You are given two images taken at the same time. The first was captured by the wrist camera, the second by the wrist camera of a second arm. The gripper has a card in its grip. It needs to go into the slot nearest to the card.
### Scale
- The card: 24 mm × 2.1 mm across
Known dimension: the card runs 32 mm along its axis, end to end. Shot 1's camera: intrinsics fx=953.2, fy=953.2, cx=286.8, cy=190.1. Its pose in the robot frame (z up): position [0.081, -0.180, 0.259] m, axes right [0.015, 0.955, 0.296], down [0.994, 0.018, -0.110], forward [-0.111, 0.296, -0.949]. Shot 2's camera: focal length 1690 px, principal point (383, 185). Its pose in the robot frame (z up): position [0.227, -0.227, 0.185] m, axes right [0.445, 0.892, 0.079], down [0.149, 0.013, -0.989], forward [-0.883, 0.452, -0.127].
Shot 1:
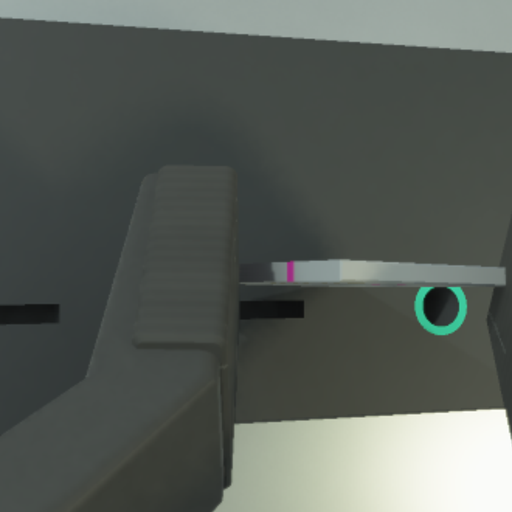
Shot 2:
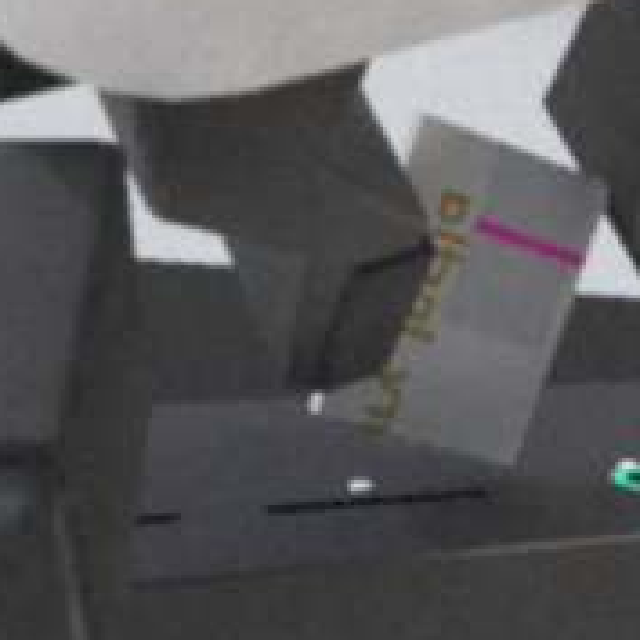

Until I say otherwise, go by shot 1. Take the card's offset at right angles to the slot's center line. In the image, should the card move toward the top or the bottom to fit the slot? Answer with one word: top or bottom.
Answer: bottom
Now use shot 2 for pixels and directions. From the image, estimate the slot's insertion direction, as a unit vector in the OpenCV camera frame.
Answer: [-0.08, 0.99, 0.13]
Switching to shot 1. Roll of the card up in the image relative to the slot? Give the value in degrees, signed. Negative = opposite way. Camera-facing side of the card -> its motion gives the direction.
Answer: 2
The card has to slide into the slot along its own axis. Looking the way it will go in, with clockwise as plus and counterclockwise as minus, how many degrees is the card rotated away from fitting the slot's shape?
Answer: +2°
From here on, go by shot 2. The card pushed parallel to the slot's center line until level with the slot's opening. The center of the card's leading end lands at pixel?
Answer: (408, 484)
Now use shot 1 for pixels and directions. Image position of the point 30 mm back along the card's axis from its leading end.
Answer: (419, 274)
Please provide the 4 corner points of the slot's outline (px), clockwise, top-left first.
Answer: (127, 302), (304, 299), (304, 318), (127, 321)
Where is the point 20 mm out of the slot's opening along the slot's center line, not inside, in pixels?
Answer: (257, 312)
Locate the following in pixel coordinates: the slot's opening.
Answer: (218, 310)
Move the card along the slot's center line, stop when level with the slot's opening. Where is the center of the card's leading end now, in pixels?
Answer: (258, 277)
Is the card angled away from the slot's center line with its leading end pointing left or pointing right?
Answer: Left
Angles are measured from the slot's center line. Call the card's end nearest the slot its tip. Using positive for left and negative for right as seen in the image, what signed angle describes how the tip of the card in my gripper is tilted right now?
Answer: 17°
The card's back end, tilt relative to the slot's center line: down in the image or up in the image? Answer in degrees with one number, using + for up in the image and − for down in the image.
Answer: -1
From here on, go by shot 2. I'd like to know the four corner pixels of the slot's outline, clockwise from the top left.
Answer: (261, 506), (478, 489), (490, 496), (270, 514)
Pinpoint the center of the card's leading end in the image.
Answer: (412, 440)
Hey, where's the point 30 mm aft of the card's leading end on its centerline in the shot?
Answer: (510, 165)
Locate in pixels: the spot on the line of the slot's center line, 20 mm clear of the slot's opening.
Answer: (394, 304)
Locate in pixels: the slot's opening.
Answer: (378, 501)
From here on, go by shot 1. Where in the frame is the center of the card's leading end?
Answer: (267, 277)
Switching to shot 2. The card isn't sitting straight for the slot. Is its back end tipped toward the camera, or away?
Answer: Away
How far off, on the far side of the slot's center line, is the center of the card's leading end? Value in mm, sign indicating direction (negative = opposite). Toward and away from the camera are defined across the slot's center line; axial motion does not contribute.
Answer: 6.5
